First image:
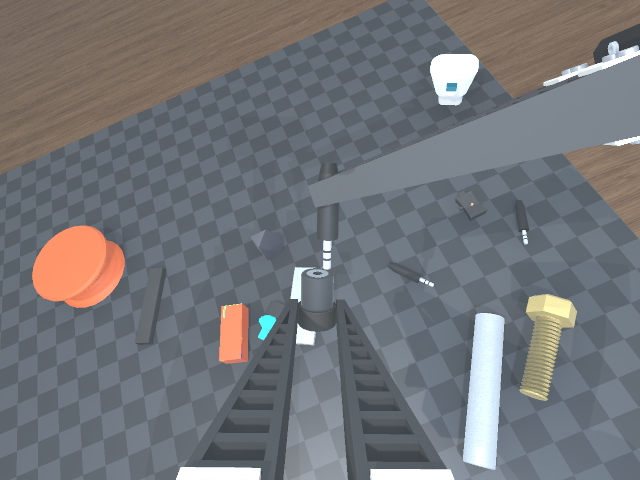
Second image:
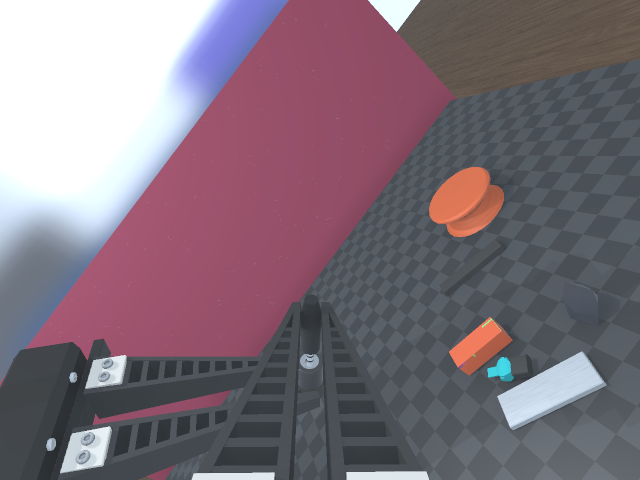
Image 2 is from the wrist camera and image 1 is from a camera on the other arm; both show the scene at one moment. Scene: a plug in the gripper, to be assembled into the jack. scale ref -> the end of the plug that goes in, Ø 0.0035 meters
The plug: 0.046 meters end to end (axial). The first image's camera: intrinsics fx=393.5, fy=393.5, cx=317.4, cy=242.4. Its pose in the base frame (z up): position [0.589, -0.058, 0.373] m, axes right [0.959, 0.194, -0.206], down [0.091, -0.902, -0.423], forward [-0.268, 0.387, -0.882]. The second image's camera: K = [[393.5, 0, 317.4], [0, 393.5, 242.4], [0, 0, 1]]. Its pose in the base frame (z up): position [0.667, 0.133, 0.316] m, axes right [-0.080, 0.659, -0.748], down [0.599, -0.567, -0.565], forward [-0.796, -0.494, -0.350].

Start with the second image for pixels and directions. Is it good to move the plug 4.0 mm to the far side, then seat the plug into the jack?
Yes. It's already straight, so go ahead.
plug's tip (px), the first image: [326, 268]
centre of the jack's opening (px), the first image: [317, 273]
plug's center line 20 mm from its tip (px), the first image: [327, 224]
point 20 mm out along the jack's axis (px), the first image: [318, 229]
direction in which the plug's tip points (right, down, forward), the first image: [-0.02, 0.96, 0.27]
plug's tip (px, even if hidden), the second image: [310, 364]
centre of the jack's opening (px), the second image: [309, 360]
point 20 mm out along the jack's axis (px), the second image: [309, 335]
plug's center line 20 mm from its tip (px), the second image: [310, 338]
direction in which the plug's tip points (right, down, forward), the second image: [-0.02, 0.80, 0.60]
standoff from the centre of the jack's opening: 2.3 mm
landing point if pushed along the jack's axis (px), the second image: [310, 367]
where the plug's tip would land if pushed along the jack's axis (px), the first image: [326, 273]
